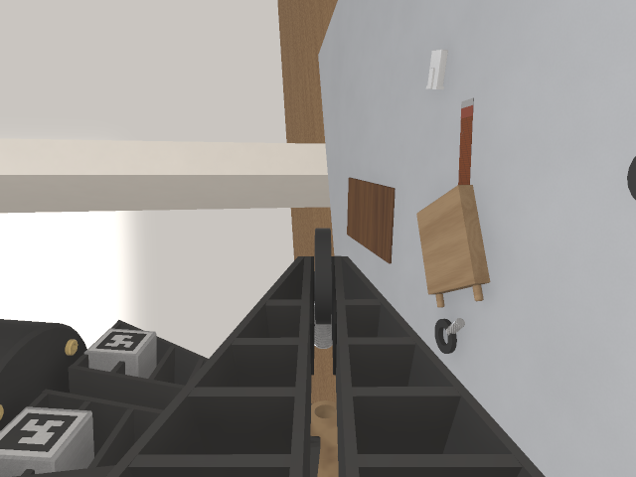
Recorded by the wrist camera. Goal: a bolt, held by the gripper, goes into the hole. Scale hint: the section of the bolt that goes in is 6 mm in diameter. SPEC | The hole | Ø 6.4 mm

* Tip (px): (323, 340)
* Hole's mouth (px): (325, 411)
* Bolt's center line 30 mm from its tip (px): (322, 251)
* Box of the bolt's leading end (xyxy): [312, 332, 334, 349]
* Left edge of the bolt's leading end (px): (312, 340)
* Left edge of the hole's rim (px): (314, 411)
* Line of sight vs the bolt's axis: 40°
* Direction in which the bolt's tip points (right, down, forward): [0.01, 0.81, 0.58]
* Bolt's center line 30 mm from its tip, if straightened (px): (321, 231)
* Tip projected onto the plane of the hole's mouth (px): (324, 422)
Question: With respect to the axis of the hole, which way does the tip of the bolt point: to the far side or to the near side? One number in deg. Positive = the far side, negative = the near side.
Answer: 22
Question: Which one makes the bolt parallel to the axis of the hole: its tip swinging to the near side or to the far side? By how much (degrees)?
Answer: Near side, 22°
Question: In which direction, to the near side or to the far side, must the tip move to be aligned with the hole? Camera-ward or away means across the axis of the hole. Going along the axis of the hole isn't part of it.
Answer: Far side
